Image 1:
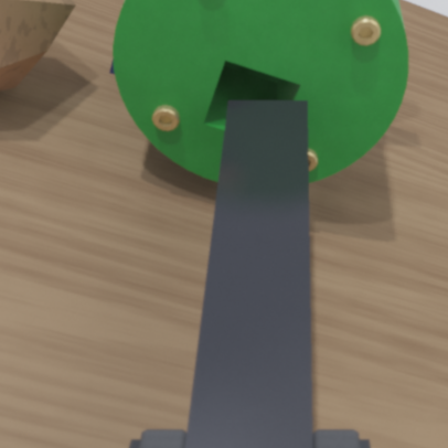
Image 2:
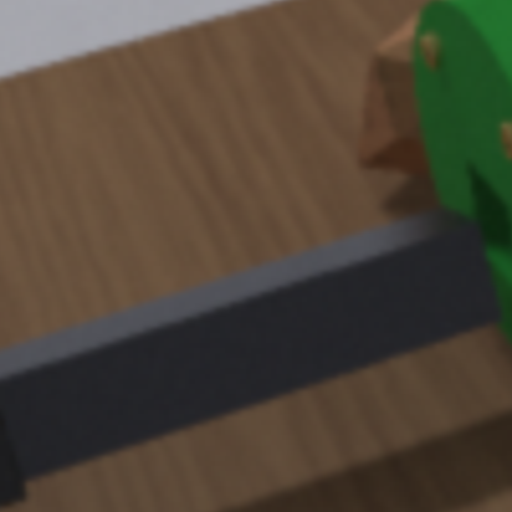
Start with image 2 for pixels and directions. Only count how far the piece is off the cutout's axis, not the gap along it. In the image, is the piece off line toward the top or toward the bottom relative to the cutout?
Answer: Toward the bottom
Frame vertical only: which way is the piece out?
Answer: Toward the bottom
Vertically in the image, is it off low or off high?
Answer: Low
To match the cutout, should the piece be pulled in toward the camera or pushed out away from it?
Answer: Pushed out
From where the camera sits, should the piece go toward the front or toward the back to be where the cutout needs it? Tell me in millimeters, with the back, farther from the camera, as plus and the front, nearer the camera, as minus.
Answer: +3 mm
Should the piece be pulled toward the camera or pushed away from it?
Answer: pushed
